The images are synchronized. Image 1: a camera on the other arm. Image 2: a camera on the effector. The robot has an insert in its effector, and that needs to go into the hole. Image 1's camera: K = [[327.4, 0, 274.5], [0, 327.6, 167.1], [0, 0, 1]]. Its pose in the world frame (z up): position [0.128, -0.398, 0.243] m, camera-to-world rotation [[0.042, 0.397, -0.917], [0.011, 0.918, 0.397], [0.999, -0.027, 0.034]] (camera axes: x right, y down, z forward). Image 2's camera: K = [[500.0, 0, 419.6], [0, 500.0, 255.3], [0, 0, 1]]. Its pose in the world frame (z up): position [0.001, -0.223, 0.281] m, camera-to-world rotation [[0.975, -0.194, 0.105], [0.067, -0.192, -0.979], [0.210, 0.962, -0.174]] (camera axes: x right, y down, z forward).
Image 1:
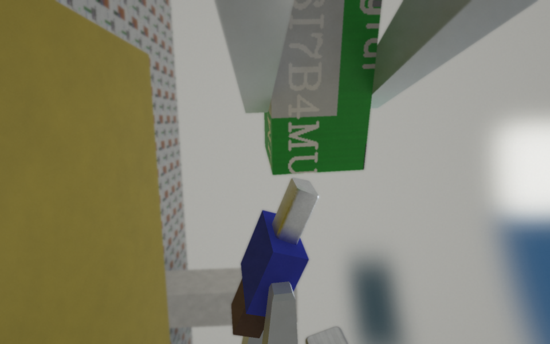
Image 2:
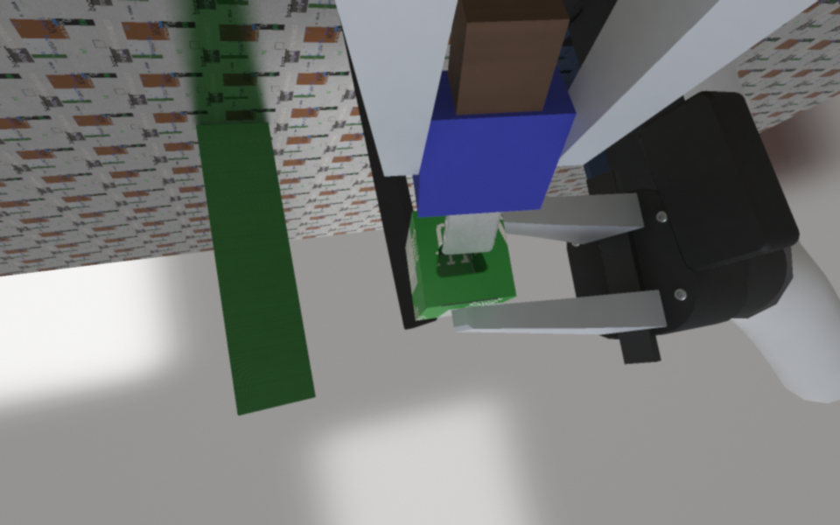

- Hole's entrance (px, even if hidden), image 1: (312, 155)
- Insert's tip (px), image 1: (304, 185)
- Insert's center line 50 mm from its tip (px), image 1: (256, 294)
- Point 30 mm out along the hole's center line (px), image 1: (309, 231)
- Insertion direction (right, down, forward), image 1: [-0.01, -0.92, -0.40]
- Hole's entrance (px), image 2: (460, 257)
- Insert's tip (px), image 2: (465, 240)
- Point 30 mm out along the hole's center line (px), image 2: (480, 231)
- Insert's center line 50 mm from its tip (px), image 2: (496, 77)
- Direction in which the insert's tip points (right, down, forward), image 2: [-0.03, 0.54, 0.84]
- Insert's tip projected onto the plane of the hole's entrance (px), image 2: (459, 249)
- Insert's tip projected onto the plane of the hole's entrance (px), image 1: (305, 156)
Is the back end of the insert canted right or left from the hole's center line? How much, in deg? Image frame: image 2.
Left, 2°
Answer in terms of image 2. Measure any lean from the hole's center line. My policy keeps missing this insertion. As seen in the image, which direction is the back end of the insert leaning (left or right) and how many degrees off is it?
Left, 2 degrees
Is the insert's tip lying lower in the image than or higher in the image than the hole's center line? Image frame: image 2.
Higher
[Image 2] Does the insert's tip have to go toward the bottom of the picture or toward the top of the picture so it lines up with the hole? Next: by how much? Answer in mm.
Down, 2 mm
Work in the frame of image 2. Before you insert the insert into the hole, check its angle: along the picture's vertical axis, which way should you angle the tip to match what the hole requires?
Up
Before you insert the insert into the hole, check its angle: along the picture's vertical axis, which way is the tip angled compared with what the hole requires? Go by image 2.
Down
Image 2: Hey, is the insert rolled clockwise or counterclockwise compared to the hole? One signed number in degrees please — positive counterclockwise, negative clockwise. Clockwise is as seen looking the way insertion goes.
-3
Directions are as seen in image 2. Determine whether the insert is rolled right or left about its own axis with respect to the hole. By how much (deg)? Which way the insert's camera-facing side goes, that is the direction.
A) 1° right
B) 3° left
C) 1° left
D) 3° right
B
